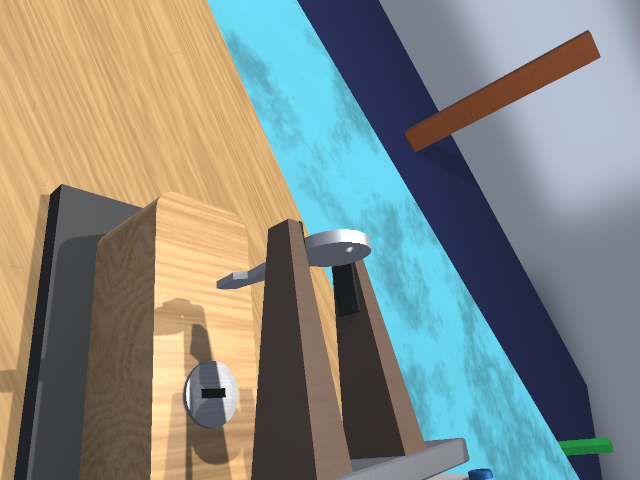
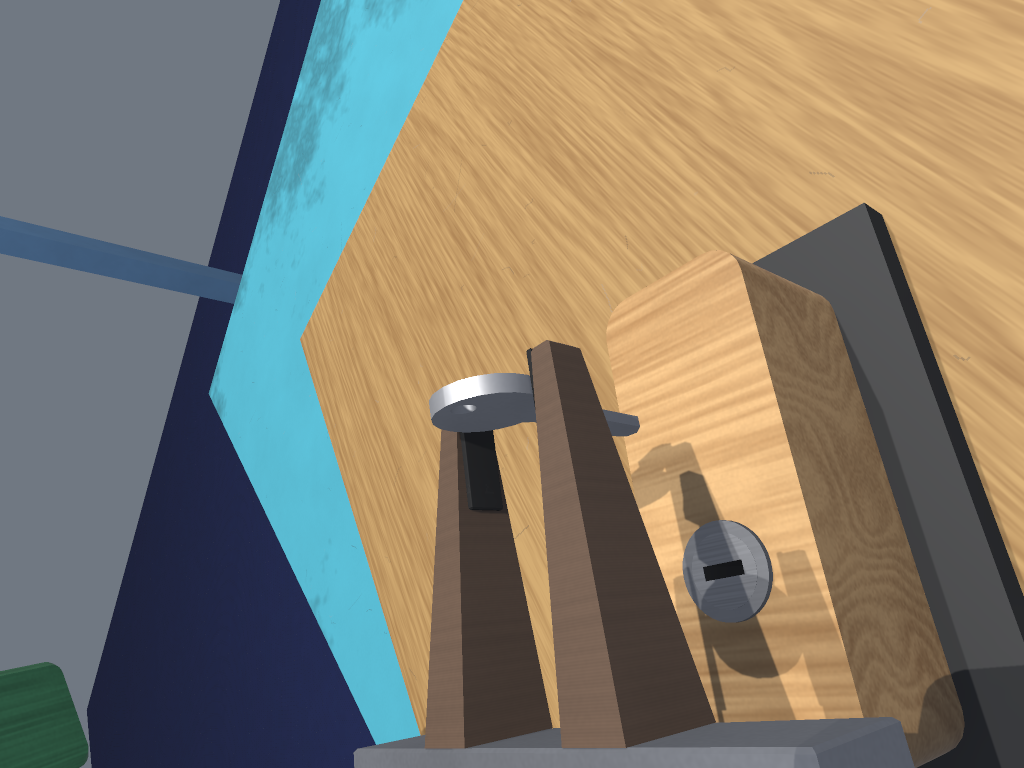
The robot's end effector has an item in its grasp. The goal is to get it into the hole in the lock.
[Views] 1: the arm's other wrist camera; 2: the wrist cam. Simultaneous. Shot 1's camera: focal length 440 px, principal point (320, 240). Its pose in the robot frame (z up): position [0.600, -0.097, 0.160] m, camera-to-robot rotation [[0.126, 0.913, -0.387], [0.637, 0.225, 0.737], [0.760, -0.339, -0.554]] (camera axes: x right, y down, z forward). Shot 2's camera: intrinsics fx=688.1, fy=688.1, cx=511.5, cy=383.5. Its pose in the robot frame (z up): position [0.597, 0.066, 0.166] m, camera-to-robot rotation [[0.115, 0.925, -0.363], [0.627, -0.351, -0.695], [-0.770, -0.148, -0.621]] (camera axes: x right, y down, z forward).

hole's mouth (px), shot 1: (213, 393)
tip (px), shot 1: (219, 285)
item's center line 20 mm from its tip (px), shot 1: (272, 268)
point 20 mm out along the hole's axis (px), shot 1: (260, 382)
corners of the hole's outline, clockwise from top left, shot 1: (201, 388), (225, 388), (225, 397), (201, 398)
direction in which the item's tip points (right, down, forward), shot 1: [-0.83, 0.28, 0.49]
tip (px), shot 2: (630, 429)
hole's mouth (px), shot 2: (723, 570)
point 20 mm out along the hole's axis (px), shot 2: (655, 572)
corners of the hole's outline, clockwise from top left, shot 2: (702, 567), (741, 559), (745, 574), (705, 581)
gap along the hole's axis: 12.0 mm
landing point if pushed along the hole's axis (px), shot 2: (668, 435)
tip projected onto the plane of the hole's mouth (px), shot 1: (194, 296)

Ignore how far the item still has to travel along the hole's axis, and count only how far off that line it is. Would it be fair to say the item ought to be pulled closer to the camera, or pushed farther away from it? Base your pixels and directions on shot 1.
pulled

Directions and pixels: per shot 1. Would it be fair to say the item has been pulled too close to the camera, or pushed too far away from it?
pushed

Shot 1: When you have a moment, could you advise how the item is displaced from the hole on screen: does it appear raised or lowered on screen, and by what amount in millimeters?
Raised, 29.1 mm

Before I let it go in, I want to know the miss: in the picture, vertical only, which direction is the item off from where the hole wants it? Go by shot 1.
Up

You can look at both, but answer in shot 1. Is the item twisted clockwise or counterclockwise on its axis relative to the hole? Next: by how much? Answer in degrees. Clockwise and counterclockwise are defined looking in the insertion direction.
1.0° counterclockwise

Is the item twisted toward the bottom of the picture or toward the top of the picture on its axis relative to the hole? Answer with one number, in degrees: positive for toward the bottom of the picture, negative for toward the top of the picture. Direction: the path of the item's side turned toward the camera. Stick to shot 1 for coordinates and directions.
+1.0

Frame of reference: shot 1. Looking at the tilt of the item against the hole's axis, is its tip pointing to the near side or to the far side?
near side

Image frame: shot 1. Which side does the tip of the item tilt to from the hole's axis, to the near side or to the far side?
near side

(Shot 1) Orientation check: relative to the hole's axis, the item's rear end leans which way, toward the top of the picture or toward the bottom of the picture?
down
